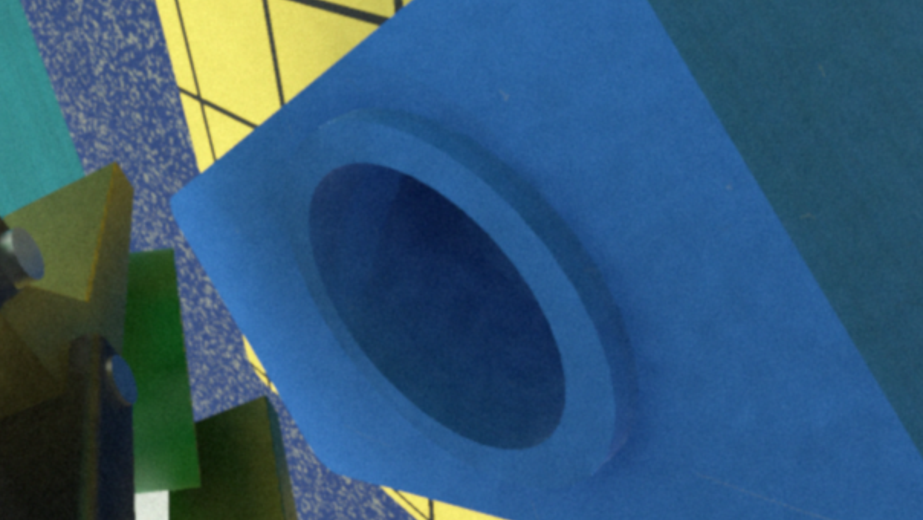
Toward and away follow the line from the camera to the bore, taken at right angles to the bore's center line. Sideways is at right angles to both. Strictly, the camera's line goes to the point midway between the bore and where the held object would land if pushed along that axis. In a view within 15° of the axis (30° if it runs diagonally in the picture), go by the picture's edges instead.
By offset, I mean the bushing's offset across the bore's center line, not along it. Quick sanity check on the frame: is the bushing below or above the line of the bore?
Above
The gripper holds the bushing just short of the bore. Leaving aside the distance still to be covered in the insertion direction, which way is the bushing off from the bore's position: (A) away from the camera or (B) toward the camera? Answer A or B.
A
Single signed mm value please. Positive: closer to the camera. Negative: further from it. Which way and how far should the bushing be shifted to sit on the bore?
27.6
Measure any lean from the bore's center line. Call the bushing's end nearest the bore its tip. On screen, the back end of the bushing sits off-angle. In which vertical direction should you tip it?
Down
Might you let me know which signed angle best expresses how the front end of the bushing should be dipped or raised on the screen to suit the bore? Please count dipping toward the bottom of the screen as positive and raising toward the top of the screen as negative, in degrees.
-27°
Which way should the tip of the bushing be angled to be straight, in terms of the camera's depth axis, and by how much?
Away from the camera, 13°
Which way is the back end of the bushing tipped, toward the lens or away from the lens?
Away from the lens
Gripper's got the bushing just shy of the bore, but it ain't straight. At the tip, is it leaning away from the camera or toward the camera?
Toward
